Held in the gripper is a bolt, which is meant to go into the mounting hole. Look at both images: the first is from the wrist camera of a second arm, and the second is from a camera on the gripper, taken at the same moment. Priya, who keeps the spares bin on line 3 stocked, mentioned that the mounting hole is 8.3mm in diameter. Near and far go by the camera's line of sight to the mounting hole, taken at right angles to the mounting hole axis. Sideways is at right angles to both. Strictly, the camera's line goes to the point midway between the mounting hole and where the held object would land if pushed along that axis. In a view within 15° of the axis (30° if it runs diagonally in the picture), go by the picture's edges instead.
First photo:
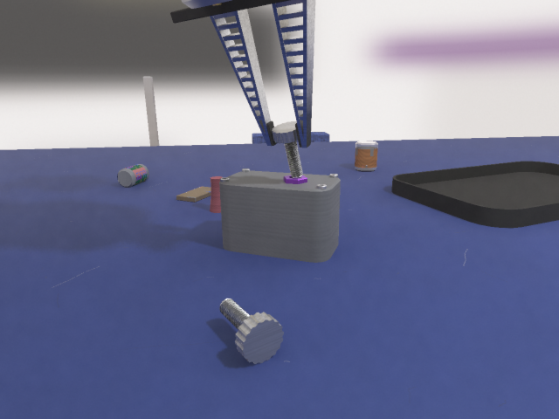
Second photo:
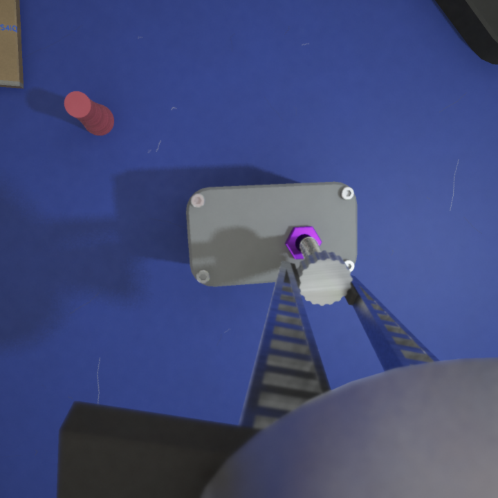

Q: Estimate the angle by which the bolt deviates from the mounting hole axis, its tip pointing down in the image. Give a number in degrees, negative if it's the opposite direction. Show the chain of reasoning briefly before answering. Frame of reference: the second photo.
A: Tip at (308, 244)
30 mm back along its center line: (323, 278)
If it were straight, that would be at (332, 255)
The difference has a component of 25.0 px down in the image
At about 2.78 px/mm, that's 25.0 / 2.78 = 9.0 mm
Its rear end leans asin(9.0 / 30) = 17° that way, so its tip points up in the image
=> -17

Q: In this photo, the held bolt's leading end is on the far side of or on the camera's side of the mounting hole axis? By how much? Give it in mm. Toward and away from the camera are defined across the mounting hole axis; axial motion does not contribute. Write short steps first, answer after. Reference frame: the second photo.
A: The second photo: tip at (308, 244), mounting hole at (304, 243)
The first photo: tip at (297, 175), mounting hole at (295, 177)
Let g be the gap along the axis, d the offset away from the second photo's camera, and s the offset downward in the second photo
s ≈ -0.1 mm
In the second photo it looks 1.9 mm out along the axis: 0.3 g + 0.96 d = 1.9
In the first photo it looks 1.0 mm out along the axis: 0.98 g - 0.15 d - 0.15 s = 1.0
Solving: g = 1.2 mm, d = 1.6 mm
=> Far side, 1.6 mm
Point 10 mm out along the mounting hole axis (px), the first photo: (295, 161)
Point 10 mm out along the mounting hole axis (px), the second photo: (310, 246)
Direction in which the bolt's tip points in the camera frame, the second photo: [-0.03, -0.42, 0.91]
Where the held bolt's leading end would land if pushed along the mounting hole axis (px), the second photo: (307, 244)
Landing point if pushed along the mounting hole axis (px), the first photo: (297, 177)

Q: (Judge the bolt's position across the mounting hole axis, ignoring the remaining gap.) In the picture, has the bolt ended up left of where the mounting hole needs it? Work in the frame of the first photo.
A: No
